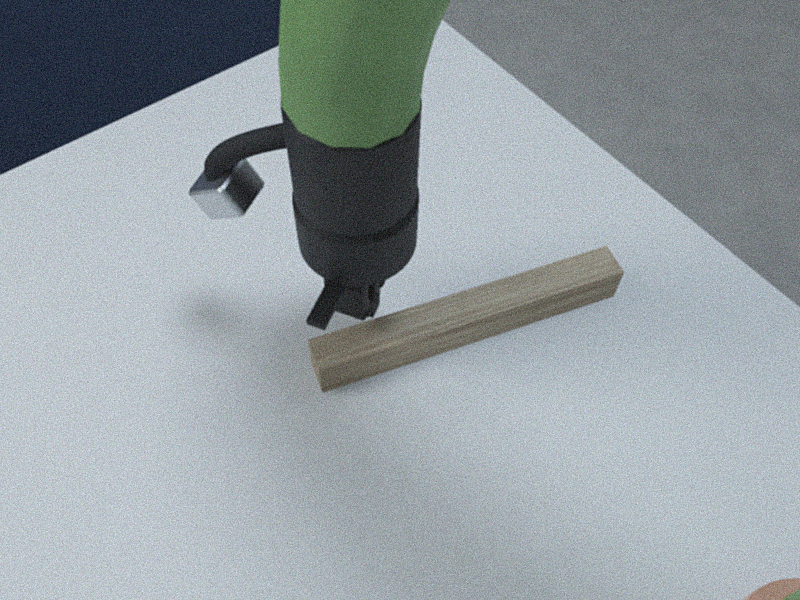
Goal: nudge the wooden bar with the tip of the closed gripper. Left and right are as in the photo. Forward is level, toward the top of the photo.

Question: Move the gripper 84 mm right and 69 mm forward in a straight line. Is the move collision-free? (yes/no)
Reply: yes
